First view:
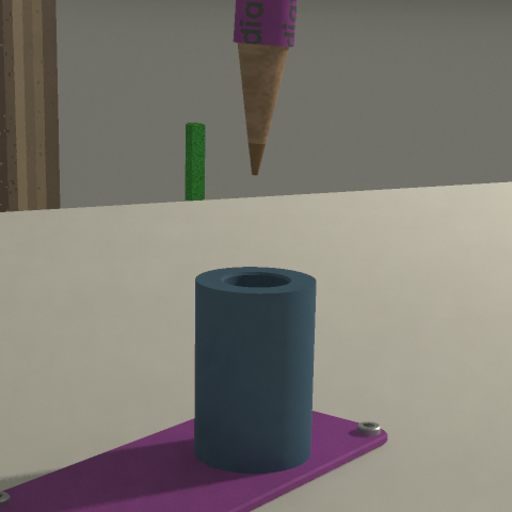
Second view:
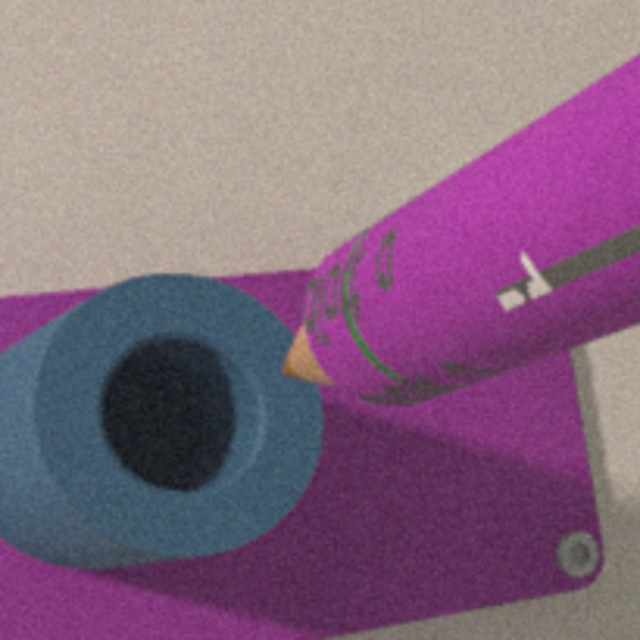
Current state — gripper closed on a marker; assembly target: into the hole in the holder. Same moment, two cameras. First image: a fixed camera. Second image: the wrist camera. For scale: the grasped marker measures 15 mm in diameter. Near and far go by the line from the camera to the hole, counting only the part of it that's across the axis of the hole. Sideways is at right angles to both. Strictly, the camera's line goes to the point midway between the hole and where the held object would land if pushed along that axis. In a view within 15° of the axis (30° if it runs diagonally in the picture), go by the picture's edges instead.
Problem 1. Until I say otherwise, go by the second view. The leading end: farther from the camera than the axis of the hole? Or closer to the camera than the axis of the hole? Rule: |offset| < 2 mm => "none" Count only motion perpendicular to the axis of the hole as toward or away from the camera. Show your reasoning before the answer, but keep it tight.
The second view: leading end at [290, 369], hole at [183, 414]
The first view: leading end at [254, 175], hole at [256, 279]
Let g be the gap along the axis, d the offset away from the second view's camera, and s the offset downward in the second view
s ≈ -0.8 mm
In the second view it looks 11.2 mm out along the axis: 0.28 g + 0.96 d + 0.01 s = 11.2
In the first view it looks 26.4 mm out along the axis: 0.98 g - 0.2 d + 0.1 s = 26.4
Solving: g = 27.8 mm, d = 3.6 mm
Answer: farther
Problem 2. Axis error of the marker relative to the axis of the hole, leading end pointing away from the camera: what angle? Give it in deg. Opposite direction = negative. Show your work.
Leading end at [290, 369]
50 mm back along its center line: [460, 285]
If it were straight, that would be at [491, 297]
The difference has a component of 24.6 px closer to the camera
At about 11.65 px/mm, that's 24.6 / 11.65 = 2.1 mm
Its rear end leans asin(2.1 / 50) = 2° that way, so its leading end points farther from the camera
Answer: 2
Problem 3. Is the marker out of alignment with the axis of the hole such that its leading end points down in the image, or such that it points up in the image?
down
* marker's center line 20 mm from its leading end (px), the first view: [260, 94]
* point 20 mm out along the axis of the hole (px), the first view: [257, 203]
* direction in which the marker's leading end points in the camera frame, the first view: [-0.08, 0.97, 0.23]
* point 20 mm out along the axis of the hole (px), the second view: [237, 396]
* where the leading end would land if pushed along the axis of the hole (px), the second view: [211, 397]
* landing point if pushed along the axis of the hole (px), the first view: [252, 282]
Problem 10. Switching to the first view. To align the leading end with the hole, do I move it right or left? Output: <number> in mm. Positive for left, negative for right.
-0.9
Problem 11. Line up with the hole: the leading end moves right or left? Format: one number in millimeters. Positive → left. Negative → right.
-0.9
